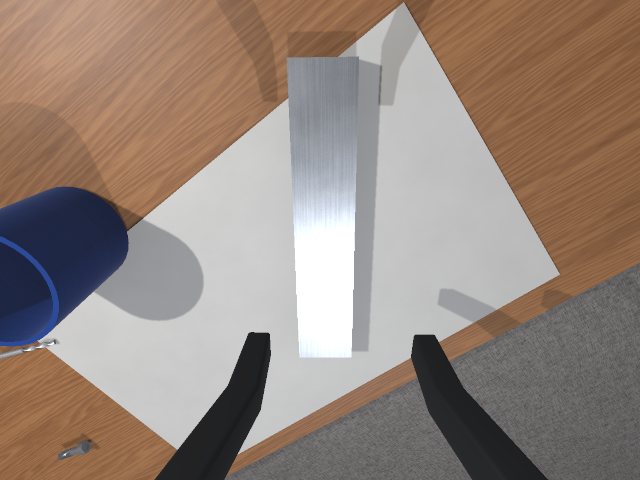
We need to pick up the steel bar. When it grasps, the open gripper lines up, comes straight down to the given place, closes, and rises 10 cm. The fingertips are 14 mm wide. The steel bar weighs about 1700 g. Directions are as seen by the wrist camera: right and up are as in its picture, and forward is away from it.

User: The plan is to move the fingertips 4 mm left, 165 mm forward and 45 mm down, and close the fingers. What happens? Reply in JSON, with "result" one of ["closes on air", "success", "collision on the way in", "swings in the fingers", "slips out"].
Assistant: {"result": "swings in the fingers"}

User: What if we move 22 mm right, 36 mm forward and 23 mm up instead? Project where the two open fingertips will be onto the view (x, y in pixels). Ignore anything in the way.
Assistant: (321, 283) and (437, 285)

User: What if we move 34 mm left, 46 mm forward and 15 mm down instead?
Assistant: (220, 348) and (331, 350)
